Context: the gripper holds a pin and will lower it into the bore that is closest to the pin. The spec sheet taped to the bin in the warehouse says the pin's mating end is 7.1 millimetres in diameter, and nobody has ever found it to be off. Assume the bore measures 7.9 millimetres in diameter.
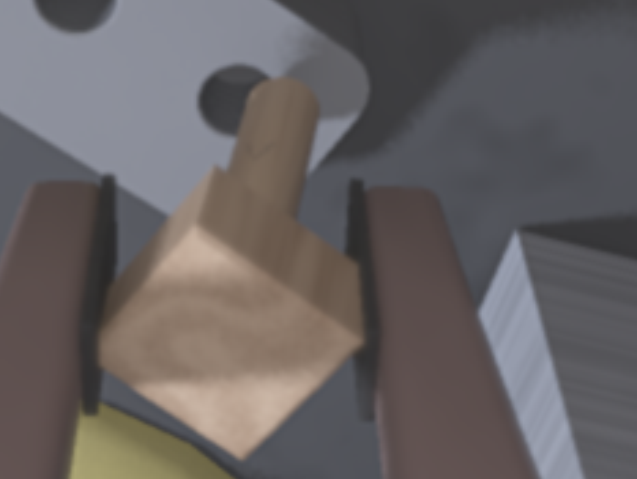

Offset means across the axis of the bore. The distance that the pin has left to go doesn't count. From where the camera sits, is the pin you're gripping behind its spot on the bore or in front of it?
In front
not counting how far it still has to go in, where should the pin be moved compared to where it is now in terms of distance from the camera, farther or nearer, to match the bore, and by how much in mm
farther, 0.8 mm
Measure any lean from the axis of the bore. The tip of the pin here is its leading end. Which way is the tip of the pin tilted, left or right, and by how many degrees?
Right, 8 degrees
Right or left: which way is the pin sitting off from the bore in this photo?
right
